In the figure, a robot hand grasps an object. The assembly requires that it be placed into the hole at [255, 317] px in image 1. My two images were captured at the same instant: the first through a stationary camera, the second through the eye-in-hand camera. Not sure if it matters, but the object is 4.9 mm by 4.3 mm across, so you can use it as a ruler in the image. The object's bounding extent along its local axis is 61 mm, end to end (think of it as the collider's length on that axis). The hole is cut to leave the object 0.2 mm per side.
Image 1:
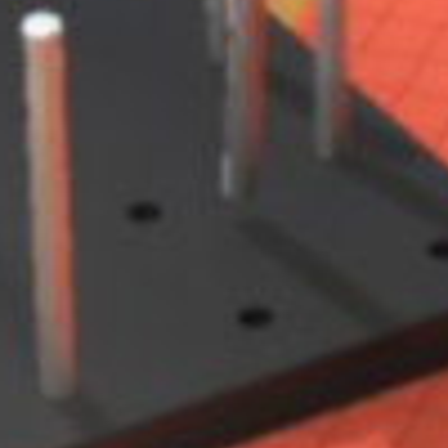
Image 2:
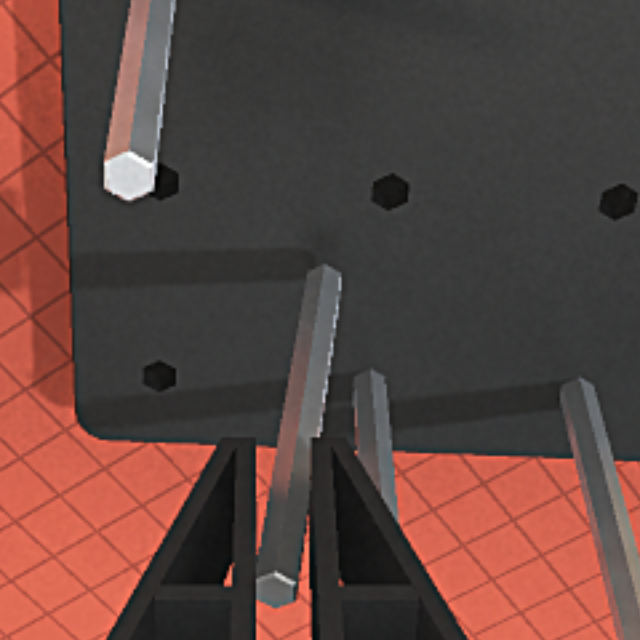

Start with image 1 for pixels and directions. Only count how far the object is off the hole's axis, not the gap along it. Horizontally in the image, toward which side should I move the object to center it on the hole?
The right.
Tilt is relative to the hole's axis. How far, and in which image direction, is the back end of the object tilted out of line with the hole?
2° to the right
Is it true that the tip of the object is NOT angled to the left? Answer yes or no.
no
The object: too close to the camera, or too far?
Too far
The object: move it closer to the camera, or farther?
Closer
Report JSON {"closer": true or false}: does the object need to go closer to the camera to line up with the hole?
{"closer": true}
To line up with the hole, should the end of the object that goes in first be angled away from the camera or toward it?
toward
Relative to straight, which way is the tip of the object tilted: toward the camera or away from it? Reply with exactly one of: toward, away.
away
